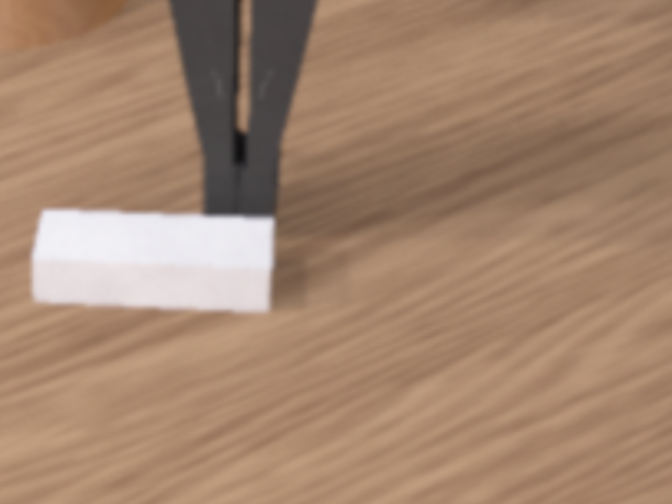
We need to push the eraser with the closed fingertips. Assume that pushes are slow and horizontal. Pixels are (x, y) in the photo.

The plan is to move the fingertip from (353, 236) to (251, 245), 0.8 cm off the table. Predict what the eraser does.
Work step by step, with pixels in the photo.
In the photo, it goes mostly left.
The center of mass is at (154, 260). Projected to the push's height, it's at (154, 253).
The push's line passes through the center of mass.
Pushing left, through the center of mass, slides it with almost no turn.
Answer: It slides along with almost no turn.
